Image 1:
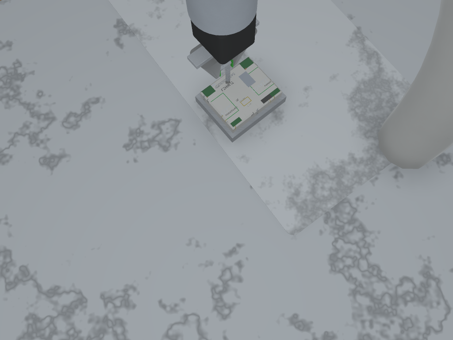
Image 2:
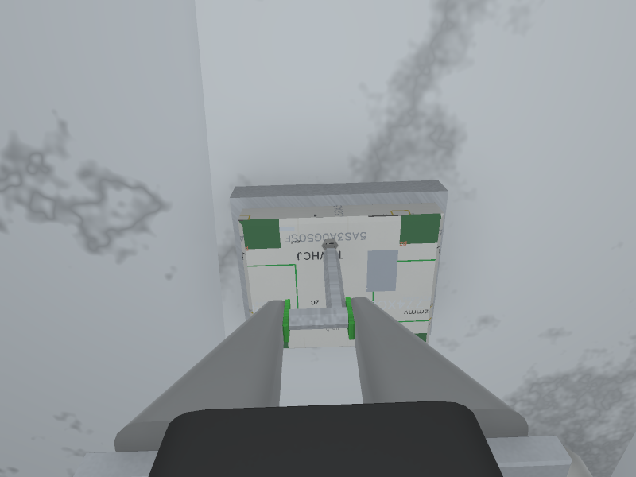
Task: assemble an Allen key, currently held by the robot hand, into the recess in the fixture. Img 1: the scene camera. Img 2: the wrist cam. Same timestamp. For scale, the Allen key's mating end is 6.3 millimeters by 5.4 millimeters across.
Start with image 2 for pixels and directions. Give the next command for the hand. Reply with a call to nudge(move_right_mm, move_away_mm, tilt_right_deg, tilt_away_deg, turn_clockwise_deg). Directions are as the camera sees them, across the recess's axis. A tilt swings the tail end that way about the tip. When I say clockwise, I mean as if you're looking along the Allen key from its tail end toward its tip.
nudge(0.0, -0.2, 0, 0, 0)
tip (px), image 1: (227, 79)
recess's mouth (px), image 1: (227, 82)
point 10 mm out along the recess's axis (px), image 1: (227, 78)
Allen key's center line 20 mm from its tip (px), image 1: (227, 71)
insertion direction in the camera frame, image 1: [0.00, 0.30, 0.95]
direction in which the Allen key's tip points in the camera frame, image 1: [0.00, 0.30, 0.95]
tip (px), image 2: (330, 253)
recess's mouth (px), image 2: (330, 246)
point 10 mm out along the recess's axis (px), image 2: (331, 257)
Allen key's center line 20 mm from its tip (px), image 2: (333, 280)
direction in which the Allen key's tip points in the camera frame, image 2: [-0.02, -0.45, 0.89]
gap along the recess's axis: 6.3 mm
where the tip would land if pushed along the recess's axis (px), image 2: (330, 246)
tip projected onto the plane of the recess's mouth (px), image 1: (227, 82)
